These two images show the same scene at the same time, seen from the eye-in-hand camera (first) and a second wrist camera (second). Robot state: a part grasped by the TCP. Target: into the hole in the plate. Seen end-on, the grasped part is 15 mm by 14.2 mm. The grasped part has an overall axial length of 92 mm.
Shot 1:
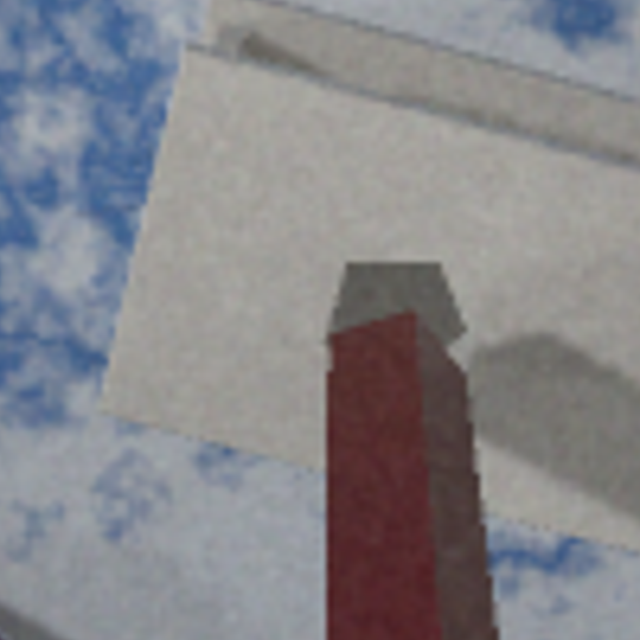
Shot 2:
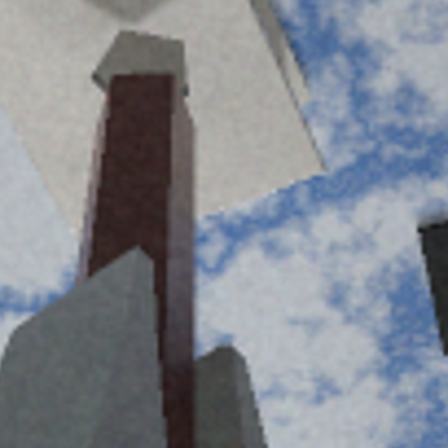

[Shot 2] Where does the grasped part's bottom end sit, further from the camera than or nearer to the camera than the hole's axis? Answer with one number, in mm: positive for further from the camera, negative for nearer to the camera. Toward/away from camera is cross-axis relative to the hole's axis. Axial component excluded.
-0.1
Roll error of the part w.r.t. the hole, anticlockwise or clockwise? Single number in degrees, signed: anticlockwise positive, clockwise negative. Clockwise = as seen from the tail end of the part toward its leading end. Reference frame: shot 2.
15
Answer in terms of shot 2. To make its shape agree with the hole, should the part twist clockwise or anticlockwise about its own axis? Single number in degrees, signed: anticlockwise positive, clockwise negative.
-15
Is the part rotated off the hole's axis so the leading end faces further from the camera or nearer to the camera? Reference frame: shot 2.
further
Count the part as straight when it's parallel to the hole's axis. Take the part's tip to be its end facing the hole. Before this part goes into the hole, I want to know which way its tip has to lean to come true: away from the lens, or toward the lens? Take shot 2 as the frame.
Toward the lens
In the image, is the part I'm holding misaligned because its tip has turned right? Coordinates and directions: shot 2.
Yes
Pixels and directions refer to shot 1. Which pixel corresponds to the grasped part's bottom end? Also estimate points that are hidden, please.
[389, 370]
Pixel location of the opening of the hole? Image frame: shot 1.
[395, 321]
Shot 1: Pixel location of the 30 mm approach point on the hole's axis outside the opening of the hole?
[382, 443]
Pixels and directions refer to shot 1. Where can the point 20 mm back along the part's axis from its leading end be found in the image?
[394, 461]
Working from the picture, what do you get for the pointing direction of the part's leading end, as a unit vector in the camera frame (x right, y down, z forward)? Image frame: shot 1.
[-0.05, -0.41, 0.91]
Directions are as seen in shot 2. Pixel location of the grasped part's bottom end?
[144, 108]
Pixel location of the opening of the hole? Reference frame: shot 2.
[143, 72]
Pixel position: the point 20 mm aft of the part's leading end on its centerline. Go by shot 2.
[140, 168]
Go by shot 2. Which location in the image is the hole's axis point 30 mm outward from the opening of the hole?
[142, 168]
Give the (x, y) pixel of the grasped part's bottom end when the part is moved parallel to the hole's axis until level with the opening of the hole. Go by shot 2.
[145, 72]
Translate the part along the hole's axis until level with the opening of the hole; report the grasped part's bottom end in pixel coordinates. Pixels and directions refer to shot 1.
[394, 323]
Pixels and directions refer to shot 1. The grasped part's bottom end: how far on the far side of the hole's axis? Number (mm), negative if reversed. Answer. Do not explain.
0.3
